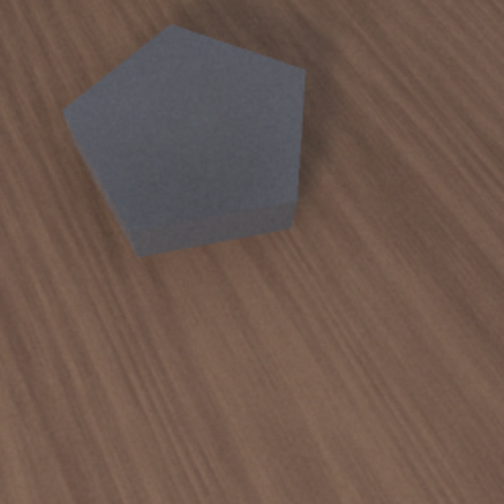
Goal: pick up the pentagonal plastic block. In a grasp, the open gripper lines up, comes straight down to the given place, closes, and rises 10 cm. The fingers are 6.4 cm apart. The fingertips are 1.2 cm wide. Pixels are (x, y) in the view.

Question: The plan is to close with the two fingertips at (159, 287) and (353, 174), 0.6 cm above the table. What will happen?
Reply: It slips out as the fingers close.
